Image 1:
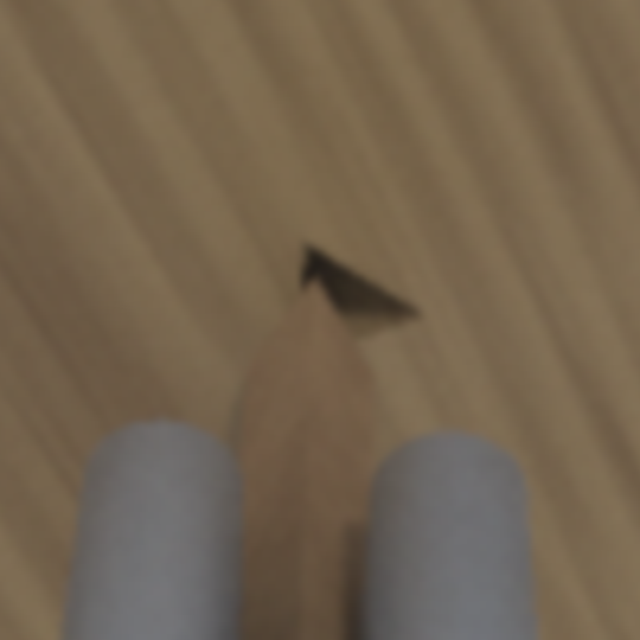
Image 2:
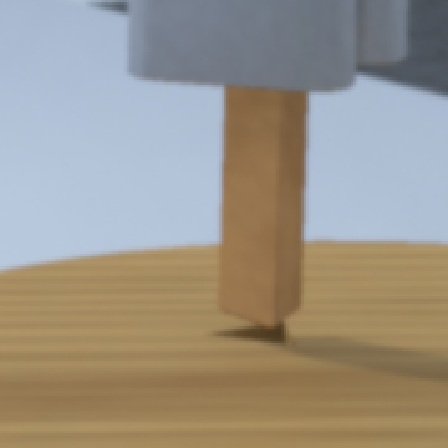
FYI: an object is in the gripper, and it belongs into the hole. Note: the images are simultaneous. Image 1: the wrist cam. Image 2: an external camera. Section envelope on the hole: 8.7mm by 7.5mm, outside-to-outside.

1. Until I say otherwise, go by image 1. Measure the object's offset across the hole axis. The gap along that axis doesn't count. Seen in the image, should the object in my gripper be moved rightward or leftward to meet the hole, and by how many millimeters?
Rightward, 2 mm

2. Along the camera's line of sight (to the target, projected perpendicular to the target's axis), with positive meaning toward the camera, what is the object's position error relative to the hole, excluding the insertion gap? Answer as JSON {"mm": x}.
{"mm": -1}

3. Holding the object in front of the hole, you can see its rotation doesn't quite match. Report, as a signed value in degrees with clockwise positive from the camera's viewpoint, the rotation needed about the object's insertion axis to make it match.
-27 degrees

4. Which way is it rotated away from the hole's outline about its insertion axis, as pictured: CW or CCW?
CW
